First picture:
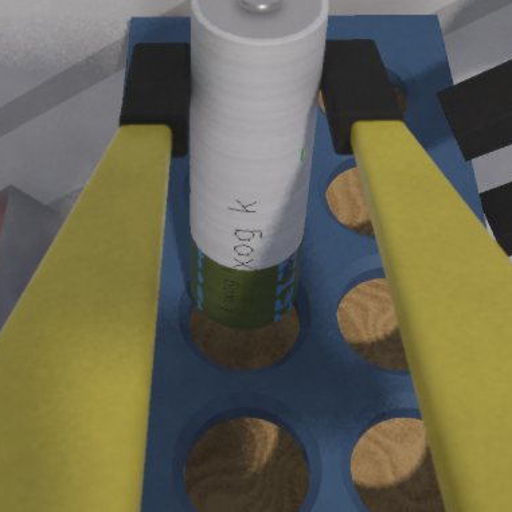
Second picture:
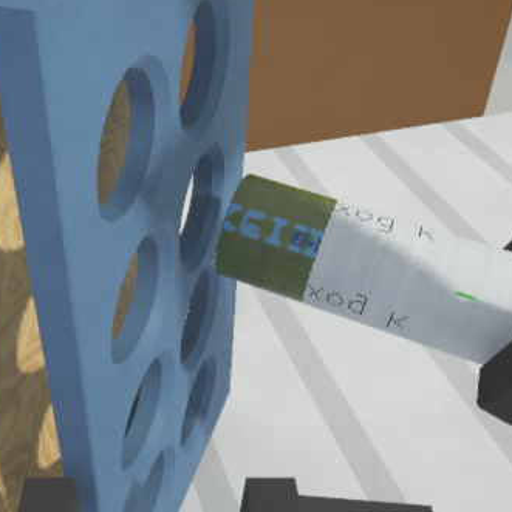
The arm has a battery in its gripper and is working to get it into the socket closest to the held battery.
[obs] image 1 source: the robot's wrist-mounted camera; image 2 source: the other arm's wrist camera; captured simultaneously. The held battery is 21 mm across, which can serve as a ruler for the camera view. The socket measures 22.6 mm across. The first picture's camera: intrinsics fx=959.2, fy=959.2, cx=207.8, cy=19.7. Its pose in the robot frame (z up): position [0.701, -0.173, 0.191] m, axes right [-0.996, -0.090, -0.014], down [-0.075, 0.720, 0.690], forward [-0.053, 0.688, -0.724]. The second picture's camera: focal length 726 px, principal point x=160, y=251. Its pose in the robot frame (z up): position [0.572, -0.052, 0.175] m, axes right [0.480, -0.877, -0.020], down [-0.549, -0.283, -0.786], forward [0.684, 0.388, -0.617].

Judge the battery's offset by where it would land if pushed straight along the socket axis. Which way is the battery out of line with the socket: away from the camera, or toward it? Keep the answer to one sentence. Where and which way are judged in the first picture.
It is out of line away from the camera.
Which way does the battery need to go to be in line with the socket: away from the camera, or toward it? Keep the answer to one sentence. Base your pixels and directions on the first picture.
It needs to go toward the camera.
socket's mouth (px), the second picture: x=203, y=208
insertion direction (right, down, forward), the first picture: [0.02, 0.72, 0.69]
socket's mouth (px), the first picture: x=244, y=311
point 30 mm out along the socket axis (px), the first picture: x=244, y=224
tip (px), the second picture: x=232, y=223
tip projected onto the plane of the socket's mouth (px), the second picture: x=203, y=217
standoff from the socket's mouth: 6.1 mm
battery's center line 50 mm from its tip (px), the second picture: x=493, y=307
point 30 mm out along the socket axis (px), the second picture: x=355, y=240
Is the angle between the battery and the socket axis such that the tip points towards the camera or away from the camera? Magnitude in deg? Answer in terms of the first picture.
towards, 6°
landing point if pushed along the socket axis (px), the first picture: x=243, y=300
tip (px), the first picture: x=243, y=284
